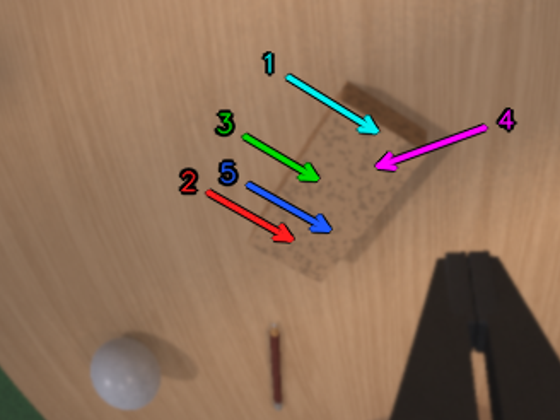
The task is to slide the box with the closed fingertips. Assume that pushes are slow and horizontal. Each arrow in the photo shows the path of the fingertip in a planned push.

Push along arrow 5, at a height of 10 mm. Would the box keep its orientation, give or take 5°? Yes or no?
No
